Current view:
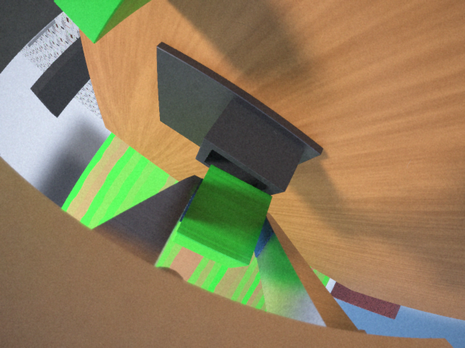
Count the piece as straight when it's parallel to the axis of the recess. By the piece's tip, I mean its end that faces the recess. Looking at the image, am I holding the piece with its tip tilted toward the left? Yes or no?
Yes
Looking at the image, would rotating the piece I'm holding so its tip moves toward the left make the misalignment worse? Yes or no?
Yes
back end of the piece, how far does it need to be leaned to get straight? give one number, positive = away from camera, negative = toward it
+14°
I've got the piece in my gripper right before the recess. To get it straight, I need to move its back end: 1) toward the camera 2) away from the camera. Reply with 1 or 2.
2
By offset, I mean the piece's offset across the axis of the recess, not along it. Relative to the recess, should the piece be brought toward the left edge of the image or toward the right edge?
It should be brought toward the left edge.
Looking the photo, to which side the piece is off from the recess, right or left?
Right
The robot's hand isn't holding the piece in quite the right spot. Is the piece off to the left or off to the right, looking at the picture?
It's off to the right.
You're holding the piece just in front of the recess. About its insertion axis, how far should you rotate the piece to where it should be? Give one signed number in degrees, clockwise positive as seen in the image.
+3°
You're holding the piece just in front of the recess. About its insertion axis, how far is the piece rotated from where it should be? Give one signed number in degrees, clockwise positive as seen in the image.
-3°
